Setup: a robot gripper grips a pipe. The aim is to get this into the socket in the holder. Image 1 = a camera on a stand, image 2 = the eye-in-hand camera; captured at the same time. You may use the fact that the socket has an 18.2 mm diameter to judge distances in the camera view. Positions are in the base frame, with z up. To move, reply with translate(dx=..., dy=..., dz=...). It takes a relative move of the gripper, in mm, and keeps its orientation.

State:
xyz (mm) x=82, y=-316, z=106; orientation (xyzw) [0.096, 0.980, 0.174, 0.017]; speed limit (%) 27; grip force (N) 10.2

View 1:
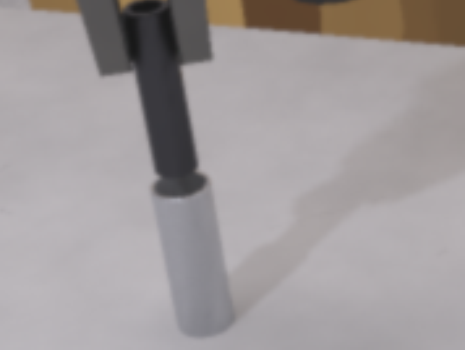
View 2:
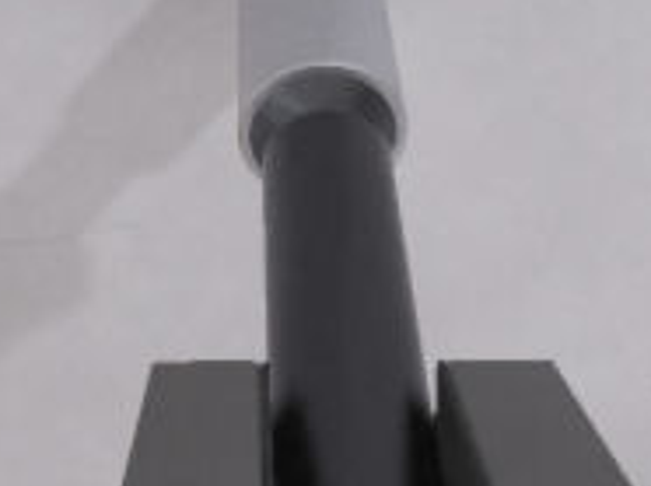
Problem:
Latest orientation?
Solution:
[0.096, 0.980, 0.174, 0.017]
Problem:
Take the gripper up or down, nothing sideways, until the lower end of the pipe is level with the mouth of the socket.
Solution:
translate(dx=0, dy=0, dz=-7)
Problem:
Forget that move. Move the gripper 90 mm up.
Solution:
translate(dx=0, dy=0, dz=90)
